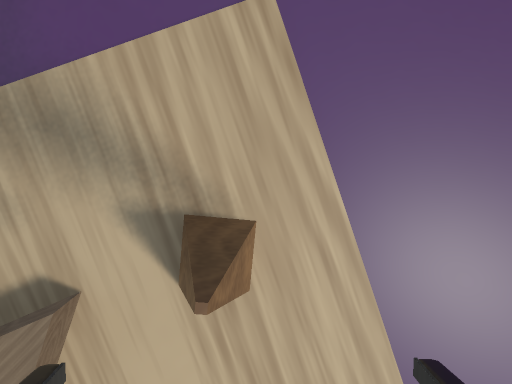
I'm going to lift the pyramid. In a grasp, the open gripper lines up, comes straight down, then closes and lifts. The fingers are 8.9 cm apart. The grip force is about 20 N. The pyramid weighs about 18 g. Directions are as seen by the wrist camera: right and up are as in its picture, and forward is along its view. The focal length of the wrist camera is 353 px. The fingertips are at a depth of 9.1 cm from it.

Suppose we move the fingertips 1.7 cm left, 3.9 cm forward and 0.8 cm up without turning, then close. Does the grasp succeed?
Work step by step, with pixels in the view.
Open fingertips: (76, 293) and (319, 291)
Their height above the table: 4.3 cm
Way in: clear.
The fingers overlap it by 2.3 cm from their tips.
Width at the pads: 1.5 cm
Once gripped, the pads press on it about 15° from head-on.
Weight: about 18 g
Center of mass: (214, 263), 0.4 cm horizontally from the middle of where it's gripped
The pads can hold that.
Answer: Yes
